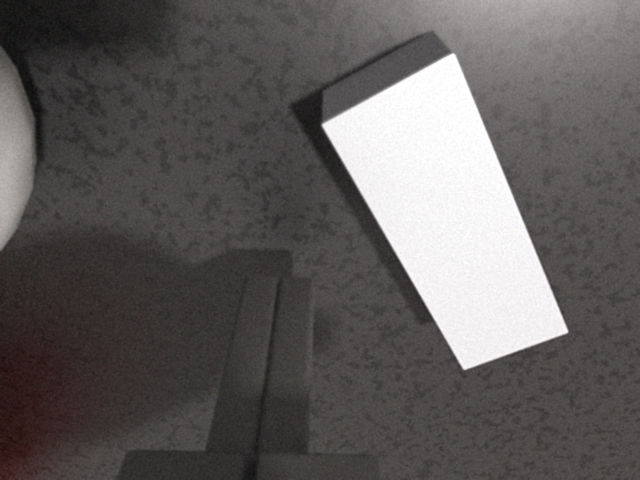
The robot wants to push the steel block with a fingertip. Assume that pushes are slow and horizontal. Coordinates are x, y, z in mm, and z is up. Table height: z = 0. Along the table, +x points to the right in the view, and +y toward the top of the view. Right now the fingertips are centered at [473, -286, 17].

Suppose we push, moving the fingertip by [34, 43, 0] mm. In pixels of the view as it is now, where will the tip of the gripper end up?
[441, 132]

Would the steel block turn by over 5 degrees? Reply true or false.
true

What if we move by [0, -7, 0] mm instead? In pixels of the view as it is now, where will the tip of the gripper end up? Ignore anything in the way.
[280, 318]

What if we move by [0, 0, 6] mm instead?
[277, 312]
